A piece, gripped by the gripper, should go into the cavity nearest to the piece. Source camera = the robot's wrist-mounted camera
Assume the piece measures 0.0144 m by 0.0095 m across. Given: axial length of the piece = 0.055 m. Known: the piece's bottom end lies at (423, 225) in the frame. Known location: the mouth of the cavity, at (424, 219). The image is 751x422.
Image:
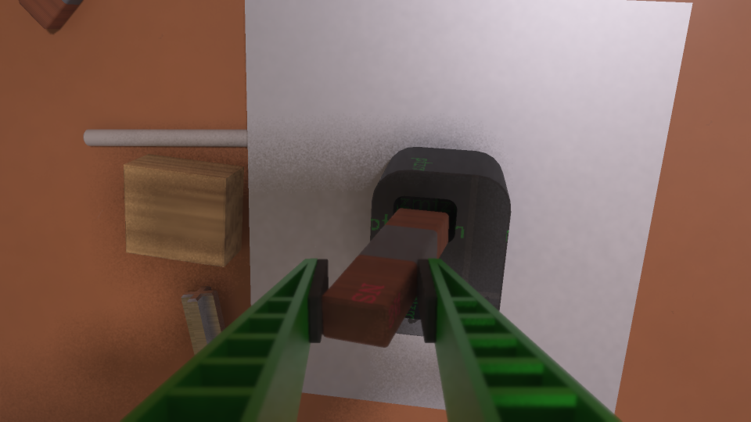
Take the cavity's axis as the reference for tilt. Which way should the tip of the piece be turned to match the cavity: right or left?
Left
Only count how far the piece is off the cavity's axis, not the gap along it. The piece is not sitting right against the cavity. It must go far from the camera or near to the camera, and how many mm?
Far from the camera, by 1.3 mm.
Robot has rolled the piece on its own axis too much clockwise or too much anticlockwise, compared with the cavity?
anticlockwise
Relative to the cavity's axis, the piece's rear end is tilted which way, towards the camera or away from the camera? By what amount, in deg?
5.0° away
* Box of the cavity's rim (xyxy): [391, 195, 458, 244]
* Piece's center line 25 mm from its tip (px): (396, 262)
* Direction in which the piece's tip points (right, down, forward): [0.32, -0.33, 0.89]
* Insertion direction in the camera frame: [0.14, -0.30, 0.95]
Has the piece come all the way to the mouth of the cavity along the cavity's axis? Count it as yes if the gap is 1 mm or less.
No
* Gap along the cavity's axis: 9.1 mm
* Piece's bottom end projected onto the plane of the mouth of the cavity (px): (425, 215)
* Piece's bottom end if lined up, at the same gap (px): (422, 230)
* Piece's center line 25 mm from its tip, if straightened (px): (416, 258)
